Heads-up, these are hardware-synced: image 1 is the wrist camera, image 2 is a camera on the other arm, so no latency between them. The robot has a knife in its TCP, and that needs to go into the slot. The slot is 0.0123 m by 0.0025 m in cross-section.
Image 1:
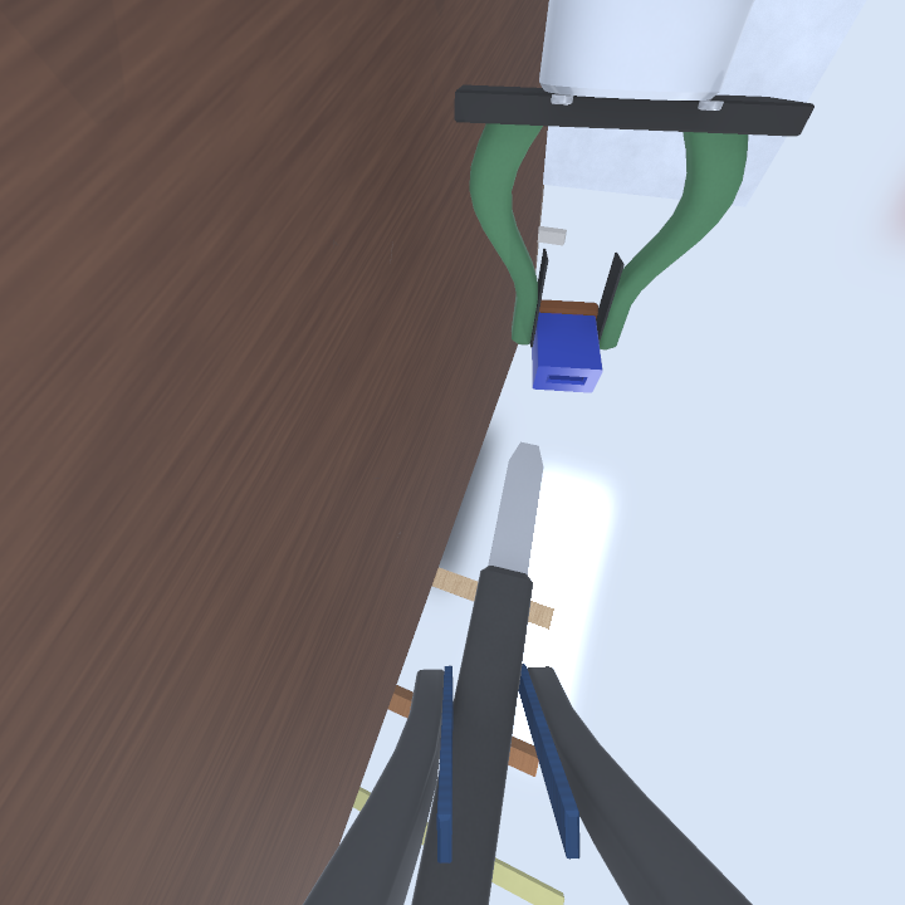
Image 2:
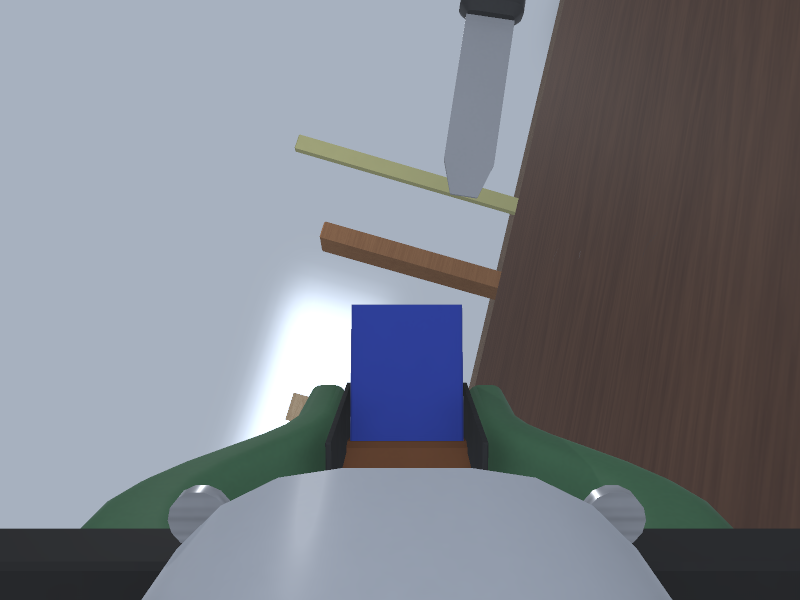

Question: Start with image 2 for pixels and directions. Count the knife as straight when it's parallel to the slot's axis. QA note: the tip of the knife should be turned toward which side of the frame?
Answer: Right
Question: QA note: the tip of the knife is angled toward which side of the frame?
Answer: Left
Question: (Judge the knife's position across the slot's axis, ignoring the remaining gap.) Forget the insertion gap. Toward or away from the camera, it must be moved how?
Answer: Toward the camera
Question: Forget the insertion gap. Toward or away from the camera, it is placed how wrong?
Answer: Too far away from the camera
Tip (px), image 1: (529, 444)
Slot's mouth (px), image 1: (566, 380)
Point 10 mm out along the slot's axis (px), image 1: (567, 402)
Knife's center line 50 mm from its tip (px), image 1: (503, 594)
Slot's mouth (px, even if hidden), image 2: (406, 307)
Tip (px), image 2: (463, 196)
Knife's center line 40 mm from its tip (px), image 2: (488, 32)
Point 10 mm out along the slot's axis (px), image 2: (406, 261)
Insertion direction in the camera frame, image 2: [0.00, 0.99, -0.11]
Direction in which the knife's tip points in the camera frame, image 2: [-0.15, 0.98, -0.11]
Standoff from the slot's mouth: 25.7 mm
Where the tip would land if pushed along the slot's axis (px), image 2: (465, 308)
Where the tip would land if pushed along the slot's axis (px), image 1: (528, 385)
